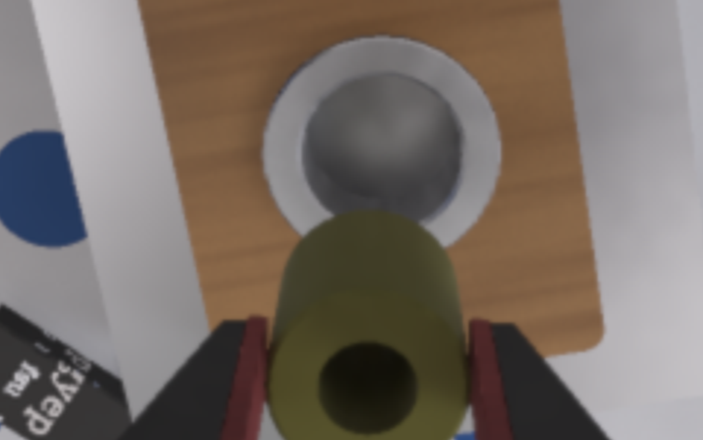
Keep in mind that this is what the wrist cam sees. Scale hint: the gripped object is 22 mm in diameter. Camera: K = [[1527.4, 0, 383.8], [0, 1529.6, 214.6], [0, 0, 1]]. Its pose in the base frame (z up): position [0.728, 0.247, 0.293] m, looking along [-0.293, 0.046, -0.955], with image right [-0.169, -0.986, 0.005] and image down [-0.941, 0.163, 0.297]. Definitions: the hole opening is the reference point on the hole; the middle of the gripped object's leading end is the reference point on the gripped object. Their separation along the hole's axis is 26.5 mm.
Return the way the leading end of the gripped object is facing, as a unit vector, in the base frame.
[0.00, 0.00, -1.00]
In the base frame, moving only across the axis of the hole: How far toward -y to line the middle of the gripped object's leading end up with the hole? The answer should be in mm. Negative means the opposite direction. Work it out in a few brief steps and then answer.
Move to the right ≈ 1.6 mm, along [-0.17, -0.99, 0.00]
Move away from the viewer ≈ -10.6 mm, along [-0.99, 0.17, 0.00]
y: 1.6 × -0.99 + -10.6 × 0.17 = -3.4 mm
=> +3.4
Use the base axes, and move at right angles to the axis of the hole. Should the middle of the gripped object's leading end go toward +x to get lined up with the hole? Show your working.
Move to the right ≈ 1.6 mm, along [-0.17, -0.99, 0.00]
Move away from the viewer ≈ -10.6 mm, along [-0.99, 0.17, 0.00]
x: 1.6 × -0.17 + -10.6 × -0.99 = 10.2 mm
=> yes
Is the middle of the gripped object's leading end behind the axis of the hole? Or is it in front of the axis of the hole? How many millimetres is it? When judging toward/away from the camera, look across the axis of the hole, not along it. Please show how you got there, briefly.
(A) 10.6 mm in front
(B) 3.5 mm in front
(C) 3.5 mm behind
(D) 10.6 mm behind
Leading end at x=369, y=294, hole at x=381, y=155
Gap along the axis ≈ 26.5 mm
Pushed straight in, it lands at x=370, y=228
Its miss has a component of 73.2 px away from the viewer
Scale that way ≈ 6.91 px/mm
Offset = 73.2 / 6.91 = 10.6 mm
=> D
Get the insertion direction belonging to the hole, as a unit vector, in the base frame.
[0.00, 0.00, -1.00]
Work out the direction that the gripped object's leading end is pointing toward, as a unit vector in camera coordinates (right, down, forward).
[0.00, -0.30, 0.95]
